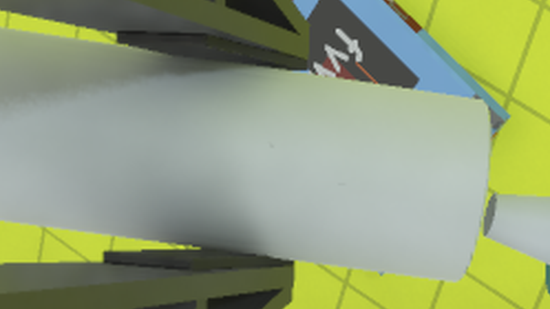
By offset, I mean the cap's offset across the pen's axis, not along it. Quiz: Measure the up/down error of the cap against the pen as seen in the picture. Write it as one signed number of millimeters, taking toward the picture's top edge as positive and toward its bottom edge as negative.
+1.9 mm
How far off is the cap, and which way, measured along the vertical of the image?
1.9 mm toward the top
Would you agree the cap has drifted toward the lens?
Yes
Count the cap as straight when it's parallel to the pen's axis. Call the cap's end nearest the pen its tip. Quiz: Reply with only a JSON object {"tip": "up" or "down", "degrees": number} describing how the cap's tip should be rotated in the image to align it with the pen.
{"tip": "down", "degrees": 5}
